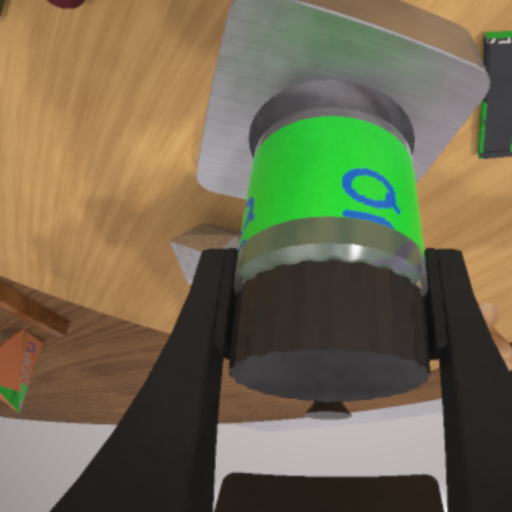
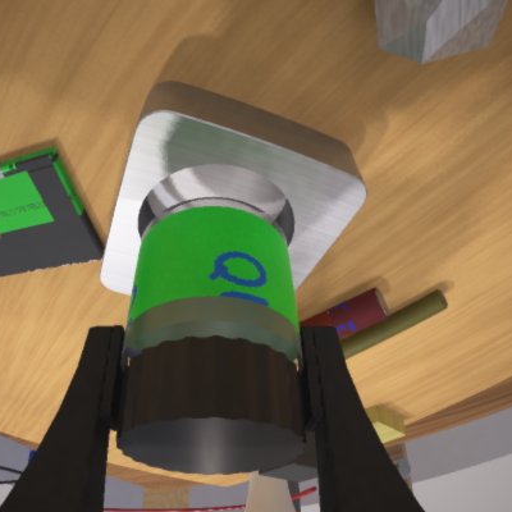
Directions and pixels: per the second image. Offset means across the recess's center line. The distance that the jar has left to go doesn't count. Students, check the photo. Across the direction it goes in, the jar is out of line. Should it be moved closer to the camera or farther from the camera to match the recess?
Closer
